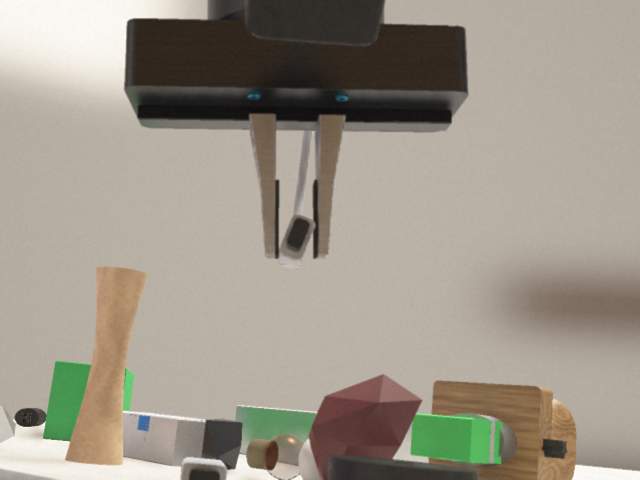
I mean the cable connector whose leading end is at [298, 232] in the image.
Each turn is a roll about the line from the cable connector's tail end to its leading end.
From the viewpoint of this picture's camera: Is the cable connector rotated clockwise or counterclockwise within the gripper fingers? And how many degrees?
Clockwise, 21 degrees
